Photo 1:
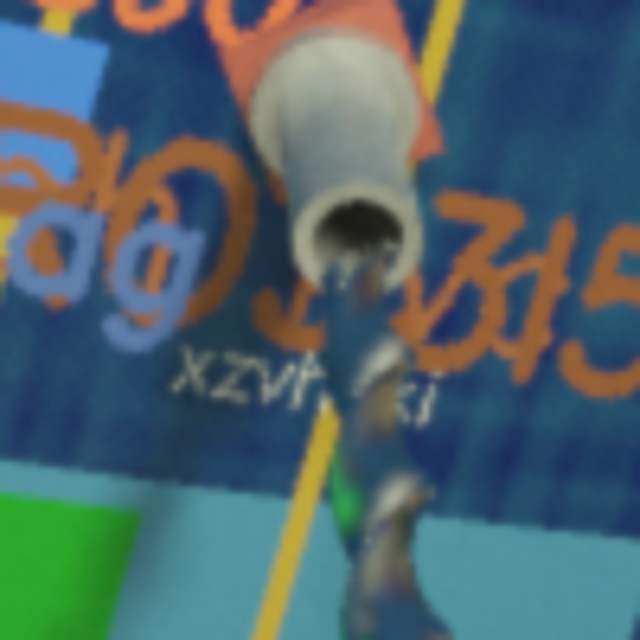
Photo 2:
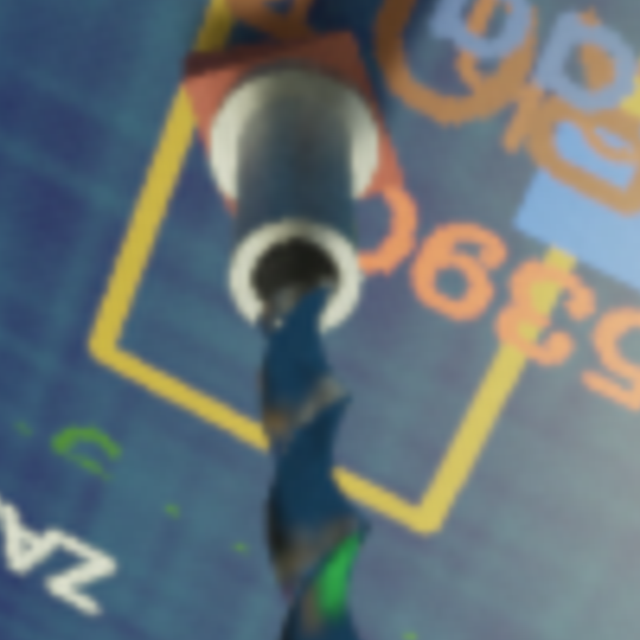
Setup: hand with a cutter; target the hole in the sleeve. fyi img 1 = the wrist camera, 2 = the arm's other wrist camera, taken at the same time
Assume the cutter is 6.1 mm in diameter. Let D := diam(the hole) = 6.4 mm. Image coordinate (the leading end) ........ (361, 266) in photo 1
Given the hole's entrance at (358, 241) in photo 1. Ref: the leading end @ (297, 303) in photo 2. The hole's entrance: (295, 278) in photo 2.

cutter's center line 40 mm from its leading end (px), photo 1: (393, 601)
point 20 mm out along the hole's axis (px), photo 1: (383, 383)
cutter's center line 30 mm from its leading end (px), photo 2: (319, 544)
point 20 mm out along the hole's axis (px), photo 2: (297, 426)
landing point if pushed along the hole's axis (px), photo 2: (296, 278)
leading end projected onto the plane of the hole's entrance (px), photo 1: (356, 242)
